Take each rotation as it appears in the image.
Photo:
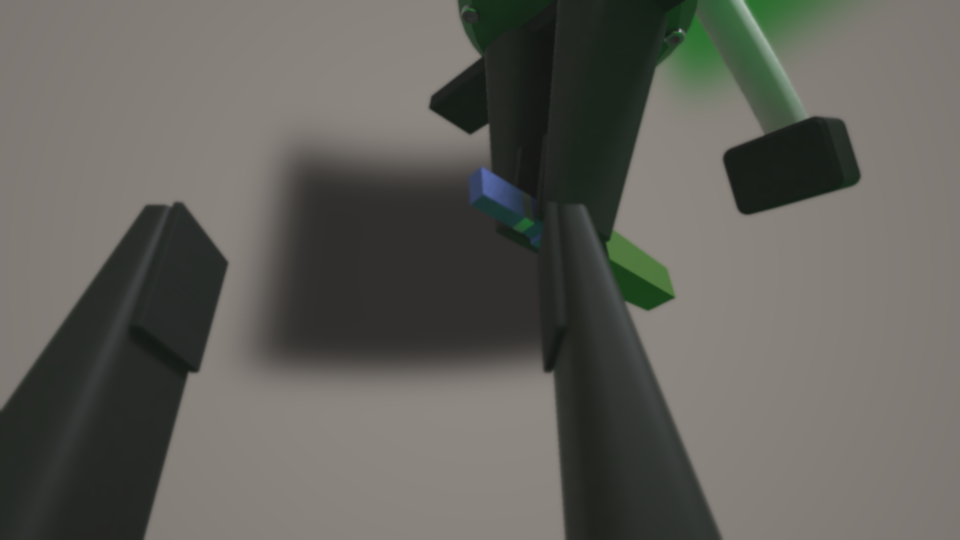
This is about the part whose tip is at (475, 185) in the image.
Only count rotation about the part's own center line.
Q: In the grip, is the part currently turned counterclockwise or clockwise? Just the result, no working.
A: counterclockwise
